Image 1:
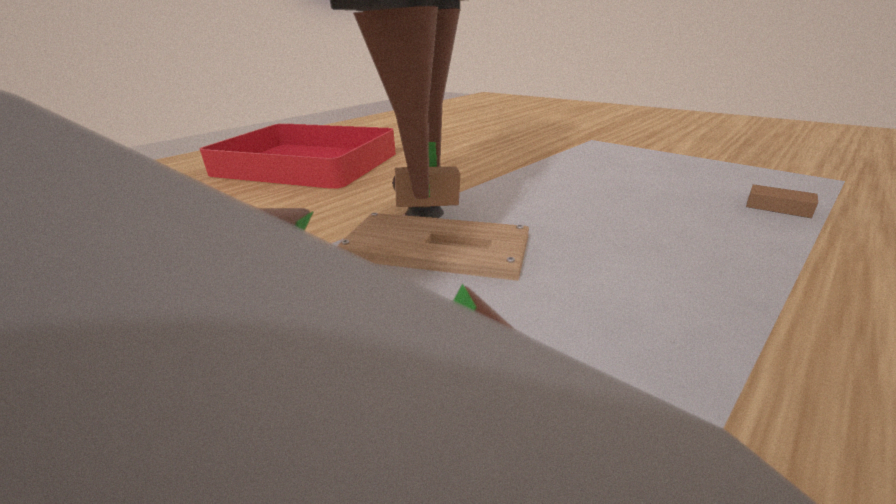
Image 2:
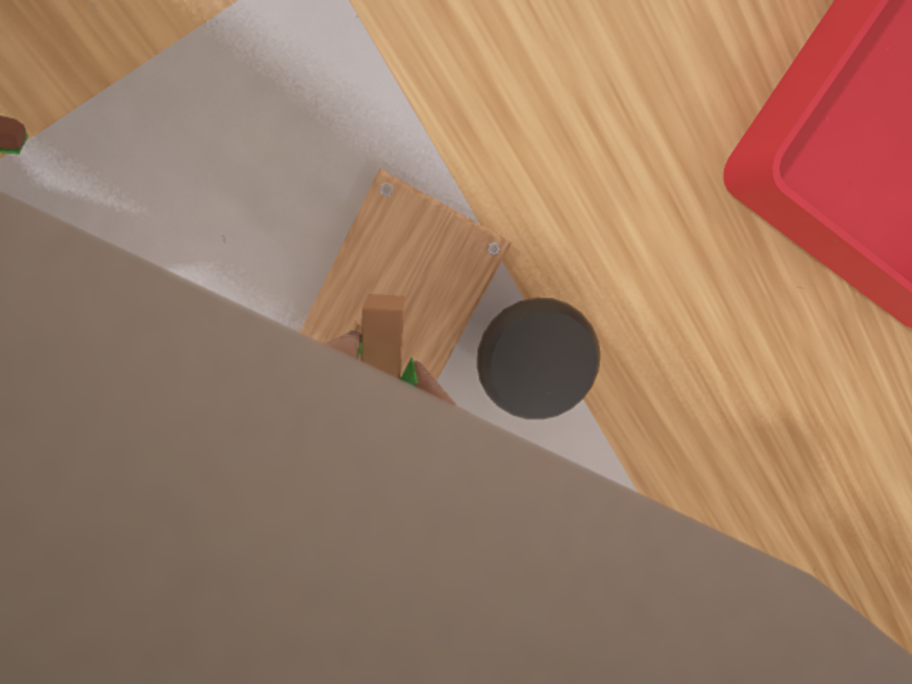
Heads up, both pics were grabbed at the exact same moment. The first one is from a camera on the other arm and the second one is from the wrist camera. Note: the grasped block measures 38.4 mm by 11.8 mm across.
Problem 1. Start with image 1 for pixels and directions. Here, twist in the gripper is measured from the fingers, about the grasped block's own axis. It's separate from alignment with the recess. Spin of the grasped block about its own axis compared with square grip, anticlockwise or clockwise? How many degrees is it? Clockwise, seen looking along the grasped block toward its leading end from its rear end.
24° anticlockwise
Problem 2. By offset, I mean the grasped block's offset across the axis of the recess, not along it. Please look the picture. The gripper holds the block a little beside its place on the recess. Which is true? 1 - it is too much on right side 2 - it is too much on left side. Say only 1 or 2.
2
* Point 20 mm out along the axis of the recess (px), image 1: [457, 210]
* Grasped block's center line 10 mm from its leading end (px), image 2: [382, 360]
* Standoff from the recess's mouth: 21 mm
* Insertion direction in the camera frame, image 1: [0.04, 0.88, 0.47]
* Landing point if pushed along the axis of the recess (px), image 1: [428, 233]
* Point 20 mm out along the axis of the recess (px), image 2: [344, 395]
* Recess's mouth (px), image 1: [457, 239]
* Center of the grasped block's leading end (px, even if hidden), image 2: [384, 350]
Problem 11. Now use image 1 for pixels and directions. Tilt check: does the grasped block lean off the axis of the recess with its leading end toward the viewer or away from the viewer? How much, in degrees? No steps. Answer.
1° away
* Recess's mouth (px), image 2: [349, 378]
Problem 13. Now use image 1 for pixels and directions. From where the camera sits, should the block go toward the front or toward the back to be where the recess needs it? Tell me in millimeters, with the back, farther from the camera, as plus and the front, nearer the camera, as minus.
-11 mm
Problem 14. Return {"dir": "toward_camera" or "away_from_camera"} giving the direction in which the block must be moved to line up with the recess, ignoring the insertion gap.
{"dir": "toward_camera"}
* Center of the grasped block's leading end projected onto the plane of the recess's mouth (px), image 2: [385, 336]
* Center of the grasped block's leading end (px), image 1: [426, 202]
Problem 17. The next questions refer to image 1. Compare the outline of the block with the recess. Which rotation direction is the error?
Counterclockwise
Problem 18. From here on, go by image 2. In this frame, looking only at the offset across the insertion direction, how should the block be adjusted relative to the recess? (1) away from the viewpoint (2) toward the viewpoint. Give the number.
1
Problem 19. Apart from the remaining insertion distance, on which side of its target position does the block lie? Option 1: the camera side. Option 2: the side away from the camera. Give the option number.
1
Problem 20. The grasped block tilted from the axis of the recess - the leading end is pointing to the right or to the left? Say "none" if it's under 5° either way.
none
